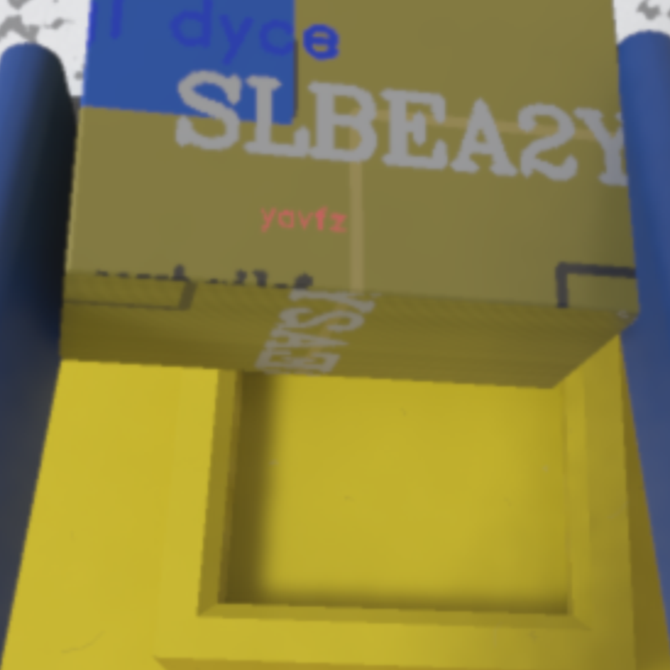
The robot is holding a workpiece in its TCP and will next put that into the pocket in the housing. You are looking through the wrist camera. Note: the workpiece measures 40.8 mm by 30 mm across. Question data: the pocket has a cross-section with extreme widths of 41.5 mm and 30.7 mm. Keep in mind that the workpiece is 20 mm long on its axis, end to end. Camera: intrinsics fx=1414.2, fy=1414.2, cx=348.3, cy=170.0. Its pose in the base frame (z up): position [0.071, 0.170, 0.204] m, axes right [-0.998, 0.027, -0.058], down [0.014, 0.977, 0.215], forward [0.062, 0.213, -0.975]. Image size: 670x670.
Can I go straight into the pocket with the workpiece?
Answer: Not yet. Tilt the workpiece's tail end 13.9 degrees to the left and 4.3 degrees further from the camera, pivoting on its leading end. Turn it 2.7 degrees clockwise, as seen from its tail end. Shift the workpiece 5.7 mm to the right and 7.3 mm nearer to the camera. Then guide it straight in.
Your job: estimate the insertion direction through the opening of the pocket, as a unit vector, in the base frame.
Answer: [0.02, 0.65, -0.76]
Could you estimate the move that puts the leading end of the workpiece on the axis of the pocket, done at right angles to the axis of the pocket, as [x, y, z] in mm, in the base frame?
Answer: [-6.4, 5.2, 4.2]
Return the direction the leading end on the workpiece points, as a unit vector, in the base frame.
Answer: [0.27, 0.59, -0.76]
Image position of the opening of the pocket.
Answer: [397, 475]
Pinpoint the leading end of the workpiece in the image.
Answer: [314, 207]
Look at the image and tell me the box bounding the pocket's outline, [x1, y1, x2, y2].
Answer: [215, 350, 575, 611]
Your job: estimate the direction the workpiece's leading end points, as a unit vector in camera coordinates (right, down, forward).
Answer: [-0.21, 0.41, 0.89]
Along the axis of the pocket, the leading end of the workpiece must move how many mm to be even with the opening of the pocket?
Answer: 58.9 mm
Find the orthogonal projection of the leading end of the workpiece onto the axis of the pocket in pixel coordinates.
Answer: [388, 278]
